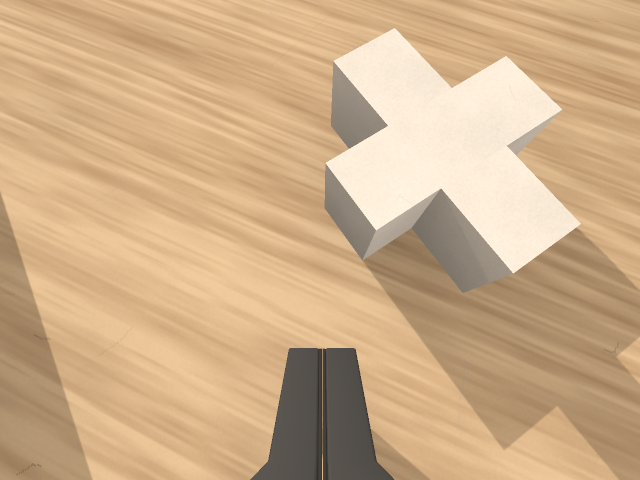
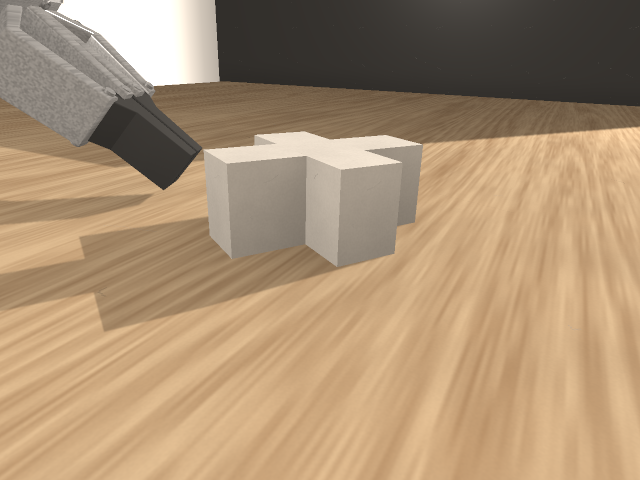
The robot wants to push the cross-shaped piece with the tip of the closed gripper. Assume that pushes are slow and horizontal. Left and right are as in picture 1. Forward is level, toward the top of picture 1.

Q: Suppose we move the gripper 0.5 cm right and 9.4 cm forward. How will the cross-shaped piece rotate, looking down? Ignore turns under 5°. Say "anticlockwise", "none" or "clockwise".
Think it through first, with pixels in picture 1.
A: The push goes from [322, 374] to [334, 110].
In picture 1, it goes mostly up.
The center of mass is at [429, 164]. Projected to the push's height, it's at [427, 168].
The push's line passes left of the center of mass.
Pushing up, left of the center of mass, turns it clockwise.
Answer: clockwise

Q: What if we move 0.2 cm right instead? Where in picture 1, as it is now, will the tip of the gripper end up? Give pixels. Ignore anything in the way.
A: [330, 374]

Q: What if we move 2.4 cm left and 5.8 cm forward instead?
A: [254, 198]

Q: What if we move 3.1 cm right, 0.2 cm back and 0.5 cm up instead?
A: [430, 382]

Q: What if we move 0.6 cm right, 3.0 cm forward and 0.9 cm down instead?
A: [339, 281]
